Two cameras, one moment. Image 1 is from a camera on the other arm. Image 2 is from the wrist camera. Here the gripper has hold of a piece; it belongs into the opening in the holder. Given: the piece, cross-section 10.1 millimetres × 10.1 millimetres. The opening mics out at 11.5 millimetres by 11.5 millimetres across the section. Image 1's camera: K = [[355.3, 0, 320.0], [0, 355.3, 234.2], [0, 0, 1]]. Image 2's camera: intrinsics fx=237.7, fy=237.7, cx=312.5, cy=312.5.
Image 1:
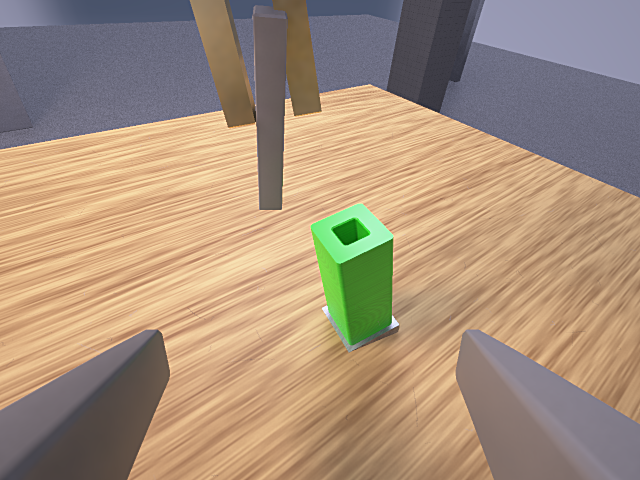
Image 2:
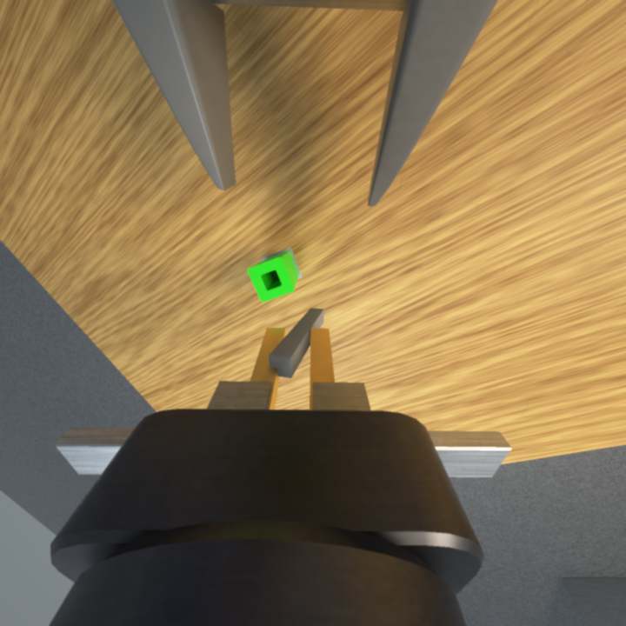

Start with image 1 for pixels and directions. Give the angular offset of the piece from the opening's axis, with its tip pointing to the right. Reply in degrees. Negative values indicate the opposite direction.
-13
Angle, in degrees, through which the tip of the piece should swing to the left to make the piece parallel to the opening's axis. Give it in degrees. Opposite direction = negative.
-13
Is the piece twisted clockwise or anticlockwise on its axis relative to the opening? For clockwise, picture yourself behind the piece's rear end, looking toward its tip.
Clockwise
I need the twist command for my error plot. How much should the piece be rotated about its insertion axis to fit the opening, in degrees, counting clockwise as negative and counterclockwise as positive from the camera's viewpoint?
21°
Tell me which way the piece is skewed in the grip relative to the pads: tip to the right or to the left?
Left
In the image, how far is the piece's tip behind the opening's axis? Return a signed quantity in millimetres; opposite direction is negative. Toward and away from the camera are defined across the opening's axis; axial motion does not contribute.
26
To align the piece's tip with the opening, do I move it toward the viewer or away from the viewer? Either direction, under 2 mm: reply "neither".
Toward
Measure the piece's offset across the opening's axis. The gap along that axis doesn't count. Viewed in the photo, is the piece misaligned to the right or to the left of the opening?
Left
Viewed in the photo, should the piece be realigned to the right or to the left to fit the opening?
Right
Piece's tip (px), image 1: [270, 203]
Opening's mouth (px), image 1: [350, 231]
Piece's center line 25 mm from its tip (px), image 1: [270, 155]
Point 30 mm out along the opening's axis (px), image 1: [344, 169]
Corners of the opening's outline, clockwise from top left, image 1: [331, 228], [355, 217], [370, 233], [345, 245]
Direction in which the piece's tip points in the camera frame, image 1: [-0.10, 0.70, 0.71]
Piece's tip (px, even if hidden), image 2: [317, 314]
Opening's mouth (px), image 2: [271, 280]
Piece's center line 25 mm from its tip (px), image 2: [308, 326]
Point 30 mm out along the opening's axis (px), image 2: [262, 290]
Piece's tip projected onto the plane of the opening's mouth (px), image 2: [317, 314]
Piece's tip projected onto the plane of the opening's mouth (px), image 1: [271, 205]
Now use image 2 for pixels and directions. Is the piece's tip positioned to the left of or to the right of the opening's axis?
Right
